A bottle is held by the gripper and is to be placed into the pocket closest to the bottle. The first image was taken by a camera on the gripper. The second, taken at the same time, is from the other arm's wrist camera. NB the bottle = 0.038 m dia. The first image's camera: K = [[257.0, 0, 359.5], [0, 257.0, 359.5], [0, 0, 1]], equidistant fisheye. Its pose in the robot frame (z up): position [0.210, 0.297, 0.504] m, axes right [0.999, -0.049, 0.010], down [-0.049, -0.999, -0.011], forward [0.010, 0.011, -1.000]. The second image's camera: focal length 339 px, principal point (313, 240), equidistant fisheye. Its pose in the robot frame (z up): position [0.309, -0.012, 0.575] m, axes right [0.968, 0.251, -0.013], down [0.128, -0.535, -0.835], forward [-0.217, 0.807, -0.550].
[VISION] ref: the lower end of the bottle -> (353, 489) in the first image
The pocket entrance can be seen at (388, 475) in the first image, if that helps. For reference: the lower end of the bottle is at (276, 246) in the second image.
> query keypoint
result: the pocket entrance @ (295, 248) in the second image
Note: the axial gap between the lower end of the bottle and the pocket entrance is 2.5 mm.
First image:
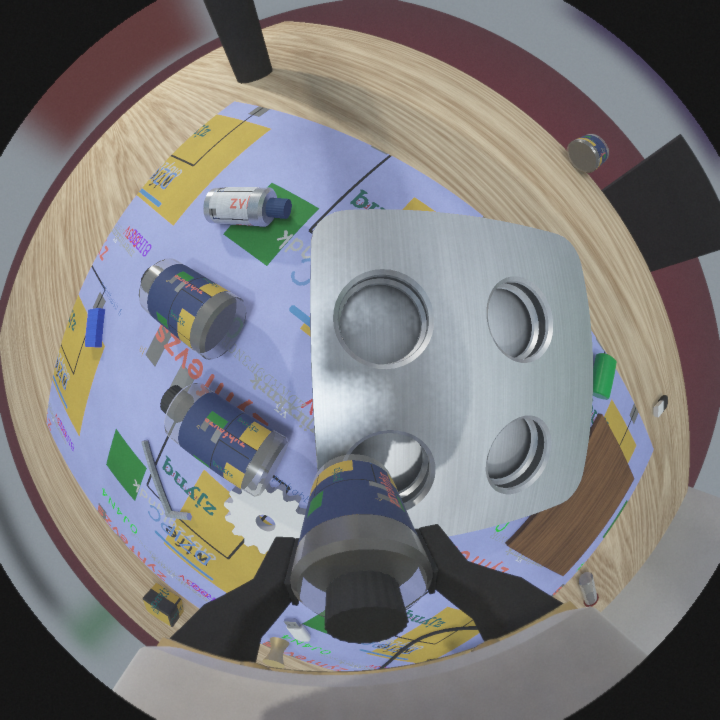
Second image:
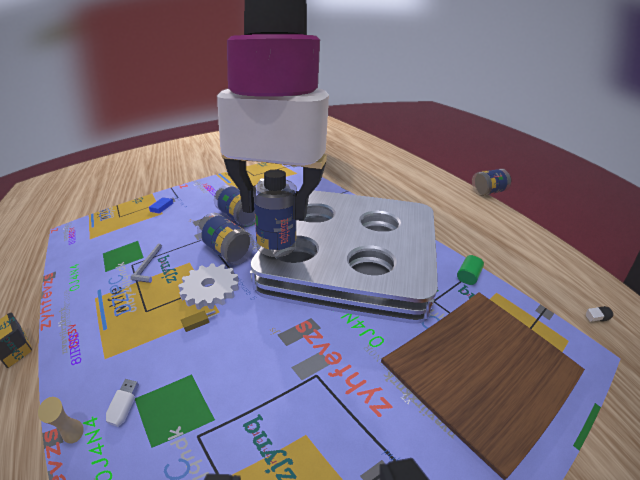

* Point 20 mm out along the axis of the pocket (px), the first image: (394, 495)
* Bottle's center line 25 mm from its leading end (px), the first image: (355, 517)
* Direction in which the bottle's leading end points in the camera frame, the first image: [-0.06, 0.02, 1.00]
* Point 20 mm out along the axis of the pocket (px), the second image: (294, 230)
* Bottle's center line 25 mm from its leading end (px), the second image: (275, 224)
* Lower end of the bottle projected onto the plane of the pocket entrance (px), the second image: (276, 248)
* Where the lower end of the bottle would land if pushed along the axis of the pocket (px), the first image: (353, 486)
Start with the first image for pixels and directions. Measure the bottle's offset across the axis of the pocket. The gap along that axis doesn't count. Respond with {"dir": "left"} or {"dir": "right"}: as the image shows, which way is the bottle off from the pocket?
{"dir": "left"}
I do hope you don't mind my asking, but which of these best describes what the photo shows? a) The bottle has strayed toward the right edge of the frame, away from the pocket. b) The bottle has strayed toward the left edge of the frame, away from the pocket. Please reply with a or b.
b
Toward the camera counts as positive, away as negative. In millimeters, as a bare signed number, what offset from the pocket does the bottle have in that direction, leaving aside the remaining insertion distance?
-3.8
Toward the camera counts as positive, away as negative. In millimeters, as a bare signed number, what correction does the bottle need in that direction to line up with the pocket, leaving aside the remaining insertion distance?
3.8
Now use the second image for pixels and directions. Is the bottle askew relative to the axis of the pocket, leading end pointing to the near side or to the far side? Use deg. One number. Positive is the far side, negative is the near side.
+1
